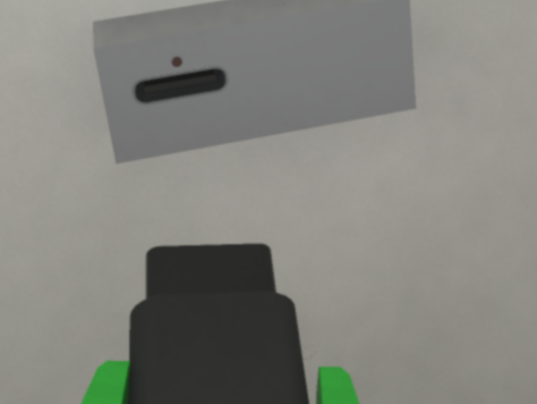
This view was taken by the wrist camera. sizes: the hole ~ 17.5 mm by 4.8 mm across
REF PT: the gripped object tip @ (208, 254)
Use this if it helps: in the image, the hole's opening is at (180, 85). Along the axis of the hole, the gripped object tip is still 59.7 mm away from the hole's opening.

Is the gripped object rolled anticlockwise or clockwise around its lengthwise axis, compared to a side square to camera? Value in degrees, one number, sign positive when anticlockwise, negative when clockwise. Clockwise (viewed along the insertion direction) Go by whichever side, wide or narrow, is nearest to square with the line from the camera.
-6
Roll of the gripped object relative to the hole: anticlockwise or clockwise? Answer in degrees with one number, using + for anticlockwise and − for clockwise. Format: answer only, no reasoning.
-10
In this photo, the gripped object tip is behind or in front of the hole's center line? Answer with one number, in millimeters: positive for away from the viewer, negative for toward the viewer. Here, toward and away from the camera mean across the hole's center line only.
-4.4
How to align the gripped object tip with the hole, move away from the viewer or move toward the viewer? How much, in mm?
Away, 4.4 mm
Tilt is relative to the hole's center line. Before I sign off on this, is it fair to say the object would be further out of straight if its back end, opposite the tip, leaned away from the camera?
Yes
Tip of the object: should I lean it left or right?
Left.
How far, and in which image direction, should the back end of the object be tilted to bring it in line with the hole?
5° to the right
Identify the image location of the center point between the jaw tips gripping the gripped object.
(224, 379)
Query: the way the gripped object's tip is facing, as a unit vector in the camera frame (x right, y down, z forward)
[-0.13, -0.56, 0.82]
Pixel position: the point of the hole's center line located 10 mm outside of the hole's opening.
(185, 110)
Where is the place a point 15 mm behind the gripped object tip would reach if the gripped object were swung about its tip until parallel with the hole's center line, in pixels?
(221, 327)
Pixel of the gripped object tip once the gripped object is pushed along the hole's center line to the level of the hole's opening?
(175, 65)
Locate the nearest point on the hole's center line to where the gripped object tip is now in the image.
(215, 279)
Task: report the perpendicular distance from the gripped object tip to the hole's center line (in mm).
4.4 mm
